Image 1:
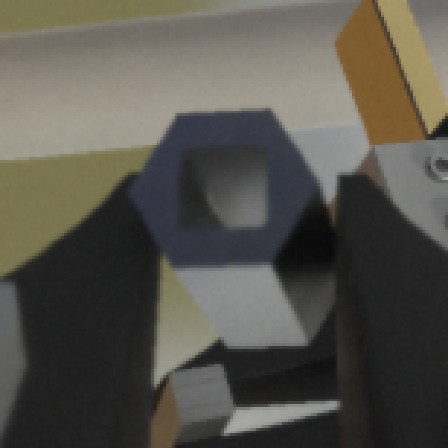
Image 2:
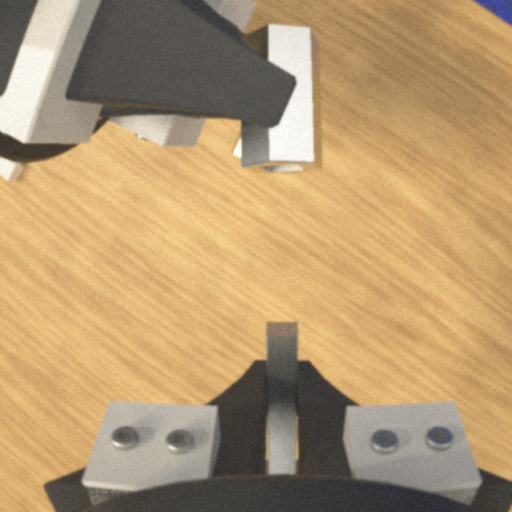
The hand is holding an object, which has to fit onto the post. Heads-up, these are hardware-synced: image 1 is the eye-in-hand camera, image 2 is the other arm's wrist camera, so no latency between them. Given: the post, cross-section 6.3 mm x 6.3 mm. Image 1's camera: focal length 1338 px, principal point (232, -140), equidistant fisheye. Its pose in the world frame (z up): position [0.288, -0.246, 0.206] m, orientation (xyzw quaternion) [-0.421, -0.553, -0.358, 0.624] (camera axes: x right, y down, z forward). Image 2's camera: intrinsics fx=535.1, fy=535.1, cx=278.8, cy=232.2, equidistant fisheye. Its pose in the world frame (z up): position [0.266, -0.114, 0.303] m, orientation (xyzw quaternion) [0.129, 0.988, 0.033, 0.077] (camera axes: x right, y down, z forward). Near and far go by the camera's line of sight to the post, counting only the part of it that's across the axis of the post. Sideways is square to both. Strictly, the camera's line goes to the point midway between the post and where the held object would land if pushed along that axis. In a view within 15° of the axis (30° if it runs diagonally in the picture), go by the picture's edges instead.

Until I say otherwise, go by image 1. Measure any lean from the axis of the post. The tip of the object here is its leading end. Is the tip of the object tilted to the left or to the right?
The tip is tilted to the right.

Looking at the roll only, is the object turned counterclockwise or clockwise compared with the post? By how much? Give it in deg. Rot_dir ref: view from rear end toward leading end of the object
Clockwise, 16°

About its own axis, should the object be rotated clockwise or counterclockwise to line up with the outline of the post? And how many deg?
Counterclockwise, 16°

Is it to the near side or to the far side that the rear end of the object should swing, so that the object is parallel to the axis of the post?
Far side

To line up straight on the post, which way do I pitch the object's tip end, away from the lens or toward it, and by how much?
Toward the lens, 13°
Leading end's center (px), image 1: (269, 281)
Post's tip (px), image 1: (202, 393)
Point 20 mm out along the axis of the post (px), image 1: (230, 332)
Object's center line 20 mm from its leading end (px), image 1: (232, 207)
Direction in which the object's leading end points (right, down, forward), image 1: [0.17, 0.57, 0.80]
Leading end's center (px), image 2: (282, 168)
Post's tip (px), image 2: (282, 328)
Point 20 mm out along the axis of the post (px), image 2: (282, 233)
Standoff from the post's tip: 33 mm
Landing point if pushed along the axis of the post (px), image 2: (282, 332)
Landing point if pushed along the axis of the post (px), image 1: (215, 390)

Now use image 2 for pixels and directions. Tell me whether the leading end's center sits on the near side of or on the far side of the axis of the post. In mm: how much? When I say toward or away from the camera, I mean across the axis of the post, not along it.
Near side, 2 mm

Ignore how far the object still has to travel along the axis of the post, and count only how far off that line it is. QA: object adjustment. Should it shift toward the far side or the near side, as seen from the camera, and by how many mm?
Far side, 2 mm
